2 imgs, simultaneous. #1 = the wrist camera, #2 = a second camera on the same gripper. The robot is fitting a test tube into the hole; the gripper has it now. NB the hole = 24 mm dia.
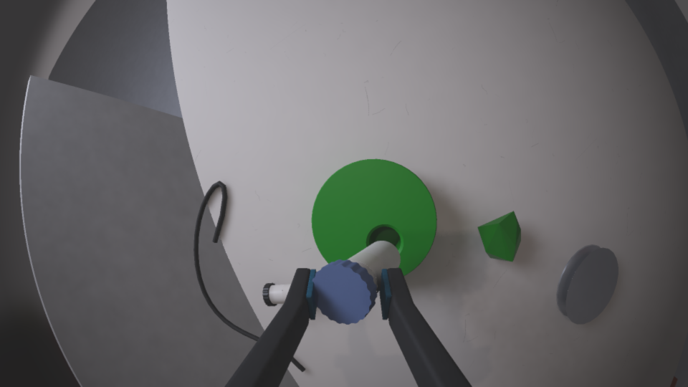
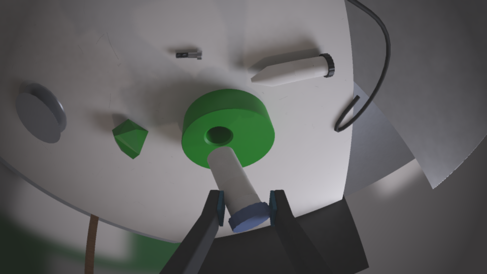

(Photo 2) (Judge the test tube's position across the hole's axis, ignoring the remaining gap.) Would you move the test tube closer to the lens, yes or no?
No
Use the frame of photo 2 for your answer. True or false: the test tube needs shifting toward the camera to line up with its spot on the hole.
False
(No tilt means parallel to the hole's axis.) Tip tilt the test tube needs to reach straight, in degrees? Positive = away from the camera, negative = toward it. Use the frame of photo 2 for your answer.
-2.3°
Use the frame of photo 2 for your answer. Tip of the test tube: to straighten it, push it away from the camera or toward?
Toward
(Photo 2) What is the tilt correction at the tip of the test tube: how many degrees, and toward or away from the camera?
2.3° toward the camera
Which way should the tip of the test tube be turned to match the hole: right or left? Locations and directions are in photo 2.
Right
